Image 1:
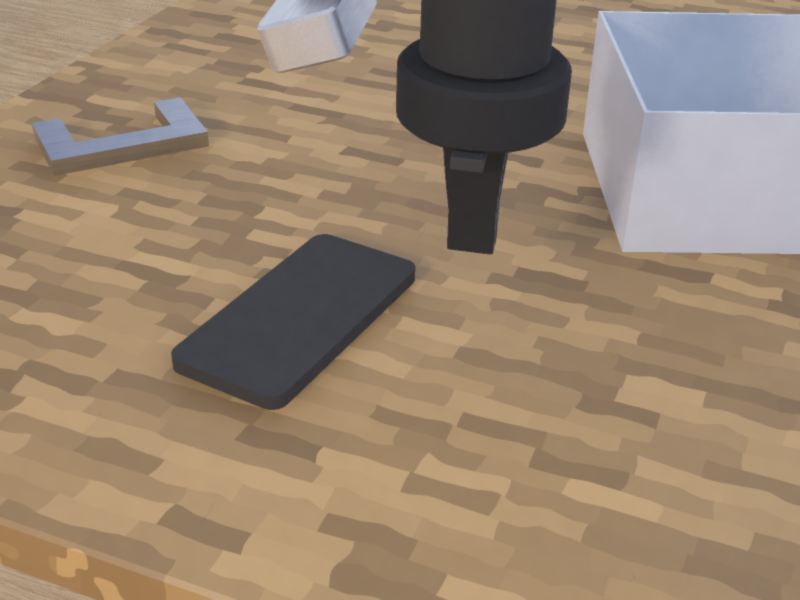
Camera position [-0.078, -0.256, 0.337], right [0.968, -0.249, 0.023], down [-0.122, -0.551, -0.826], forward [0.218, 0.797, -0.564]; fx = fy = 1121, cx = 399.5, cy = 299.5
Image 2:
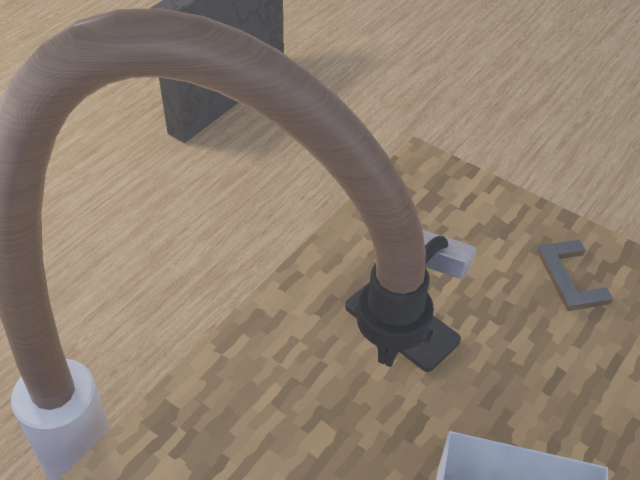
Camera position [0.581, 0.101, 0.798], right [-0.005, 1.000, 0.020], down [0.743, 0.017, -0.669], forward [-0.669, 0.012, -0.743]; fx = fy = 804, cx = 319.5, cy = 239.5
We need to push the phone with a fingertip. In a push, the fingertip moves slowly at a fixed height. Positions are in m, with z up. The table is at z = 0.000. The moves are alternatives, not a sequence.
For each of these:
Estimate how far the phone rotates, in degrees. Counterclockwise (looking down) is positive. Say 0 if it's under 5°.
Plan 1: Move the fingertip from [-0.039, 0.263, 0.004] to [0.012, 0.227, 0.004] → -29
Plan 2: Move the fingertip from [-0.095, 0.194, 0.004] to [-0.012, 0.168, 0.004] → 34
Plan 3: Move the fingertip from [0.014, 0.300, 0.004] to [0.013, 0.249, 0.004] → -19
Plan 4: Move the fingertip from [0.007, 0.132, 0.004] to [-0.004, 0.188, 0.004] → -15
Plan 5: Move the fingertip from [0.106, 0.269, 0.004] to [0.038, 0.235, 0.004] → 0
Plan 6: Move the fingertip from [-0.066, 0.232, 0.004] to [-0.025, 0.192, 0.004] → 28
